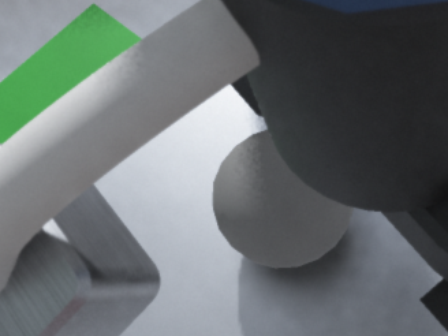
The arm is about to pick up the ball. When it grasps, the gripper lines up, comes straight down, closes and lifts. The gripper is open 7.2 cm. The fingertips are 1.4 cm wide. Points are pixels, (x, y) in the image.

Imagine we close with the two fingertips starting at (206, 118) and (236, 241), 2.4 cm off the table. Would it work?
No.
